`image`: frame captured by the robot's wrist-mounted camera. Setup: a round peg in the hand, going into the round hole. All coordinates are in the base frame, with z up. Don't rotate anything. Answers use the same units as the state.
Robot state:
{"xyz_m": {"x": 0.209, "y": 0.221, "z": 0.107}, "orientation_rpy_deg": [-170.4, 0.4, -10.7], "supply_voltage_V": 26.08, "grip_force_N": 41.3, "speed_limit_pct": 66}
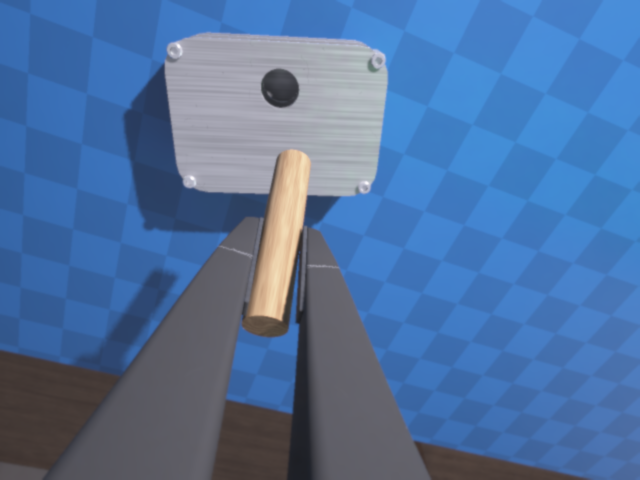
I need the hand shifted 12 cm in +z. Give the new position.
{"x": 0.209, "y": 0.221, "z": 0.227}
